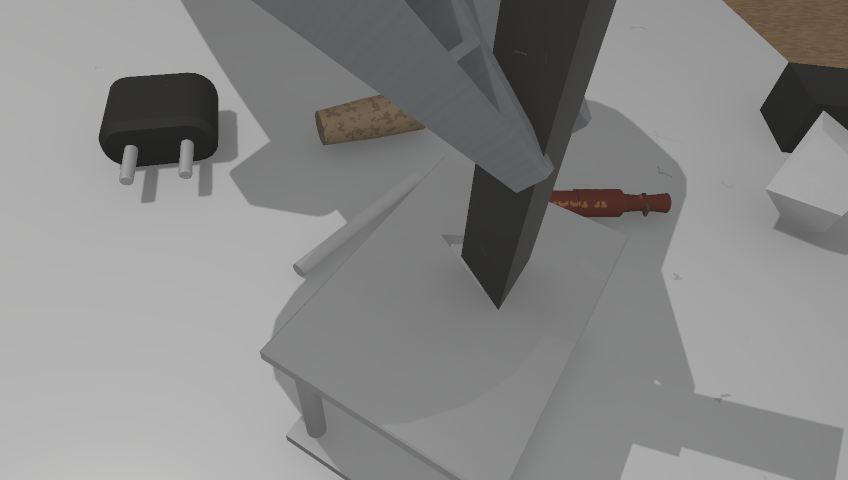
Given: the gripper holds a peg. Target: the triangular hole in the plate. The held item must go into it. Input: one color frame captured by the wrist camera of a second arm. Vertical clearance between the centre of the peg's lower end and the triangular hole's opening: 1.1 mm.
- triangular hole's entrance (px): (480, 253)
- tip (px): (496, 274)
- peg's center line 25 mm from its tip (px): (514, 203)
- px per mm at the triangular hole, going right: 4.3
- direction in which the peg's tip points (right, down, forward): [-0.03, 0.59, 0.81]
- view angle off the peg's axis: 34°
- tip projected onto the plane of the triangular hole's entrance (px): (495, 277)
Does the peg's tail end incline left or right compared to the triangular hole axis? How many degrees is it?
0°
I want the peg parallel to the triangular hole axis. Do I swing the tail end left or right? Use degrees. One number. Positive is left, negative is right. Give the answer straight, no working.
0
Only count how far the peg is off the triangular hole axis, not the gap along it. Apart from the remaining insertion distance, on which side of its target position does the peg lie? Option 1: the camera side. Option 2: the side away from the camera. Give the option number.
1
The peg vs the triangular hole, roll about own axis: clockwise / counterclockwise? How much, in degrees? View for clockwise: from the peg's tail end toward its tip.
0°
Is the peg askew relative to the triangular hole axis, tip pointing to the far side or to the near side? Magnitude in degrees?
6° to the far side
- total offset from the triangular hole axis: 8 mm
